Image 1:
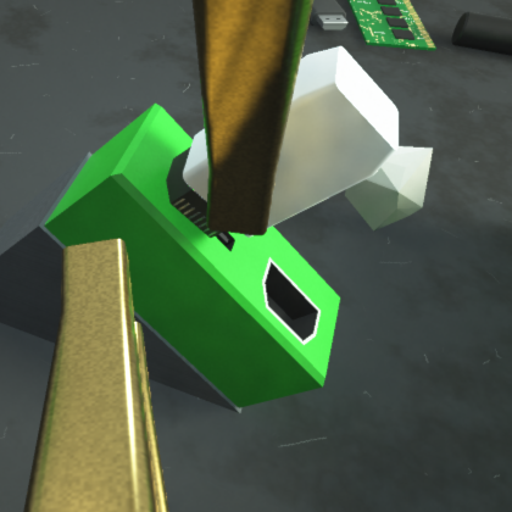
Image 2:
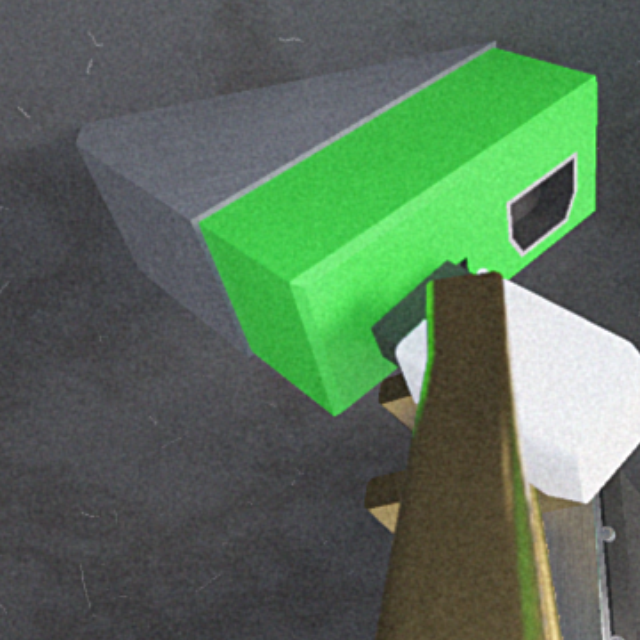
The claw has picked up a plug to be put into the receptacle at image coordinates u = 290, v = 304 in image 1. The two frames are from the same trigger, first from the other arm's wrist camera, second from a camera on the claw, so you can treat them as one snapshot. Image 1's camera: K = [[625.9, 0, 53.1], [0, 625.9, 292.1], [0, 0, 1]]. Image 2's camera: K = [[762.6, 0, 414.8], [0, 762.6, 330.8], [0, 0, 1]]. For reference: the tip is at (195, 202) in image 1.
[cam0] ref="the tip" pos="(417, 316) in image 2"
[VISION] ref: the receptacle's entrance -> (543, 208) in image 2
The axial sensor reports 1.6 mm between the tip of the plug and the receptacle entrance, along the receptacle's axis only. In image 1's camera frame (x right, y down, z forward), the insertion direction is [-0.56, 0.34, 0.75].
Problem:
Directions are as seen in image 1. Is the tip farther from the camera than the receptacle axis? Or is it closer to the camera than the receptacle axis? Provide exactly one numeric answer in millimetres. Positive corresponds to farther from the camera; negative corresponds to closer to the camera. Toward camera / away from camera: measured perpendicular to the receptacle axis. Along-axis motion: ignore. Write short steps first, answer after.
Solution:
Image 1: tip at (195, 202), receptacle at (290, 304)
Image 2: tip at (417, 316), receptacle at (543, 208)
Let g be the gap along the axis, d the offset away from image 1's camera, and s the offset downward in image 1
s ≈ -34.7 mm
In image 1 it looks -10.9 mm out along the axis: 0.86 g + 0.51 d + 0.06 s = -10.9
In image 2 it looks 28.0 mm across the axis (down is positive): -0.97 d - 0.24 s = 28.0
Solving: g = 1.8 mm, d = -20.3 mm
Final answer: -20.3
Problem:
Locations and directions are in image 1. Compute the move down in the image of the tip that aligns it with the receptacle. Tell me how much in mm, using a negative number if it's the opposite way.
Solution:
34.7
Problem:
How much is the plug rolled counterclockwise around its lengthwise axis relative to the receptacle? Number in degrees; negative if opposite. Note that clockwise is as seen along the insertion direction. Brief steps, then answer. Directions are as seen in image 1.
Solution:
Across its tip, its midline runs from (166, 177) to (222, 226)
Matched to the receptacle, that would run from (167, 174) to (222, 230)
So it's rolled about 7° counterclockwise
Final answer: 7
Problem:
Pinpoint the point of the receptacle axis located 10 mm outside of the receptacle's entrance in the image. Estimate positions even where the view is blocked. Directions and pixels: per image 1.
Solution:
(323, 292)
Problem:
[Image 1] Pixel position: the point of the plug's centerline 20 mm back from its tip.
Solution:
(259, 163)
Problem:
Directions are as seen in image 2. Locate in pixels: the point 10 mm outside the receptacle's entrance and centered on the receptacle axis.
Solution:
(581, 224)
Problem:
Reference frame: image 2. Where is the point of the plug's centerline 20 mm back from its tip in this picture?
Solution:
(494, 363)
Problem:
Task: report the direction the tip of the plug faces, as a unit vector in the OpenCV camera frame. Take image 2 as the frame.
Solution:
[-0.69, -0.43, 0.59]
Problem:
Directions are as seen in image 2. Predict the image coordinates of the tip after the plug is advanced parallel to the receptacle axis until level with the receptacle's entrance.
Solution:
(411, 313)
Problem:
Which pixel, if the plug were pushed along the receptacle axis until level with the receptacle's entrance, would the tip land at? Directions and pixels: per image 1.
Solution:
(190, 205)
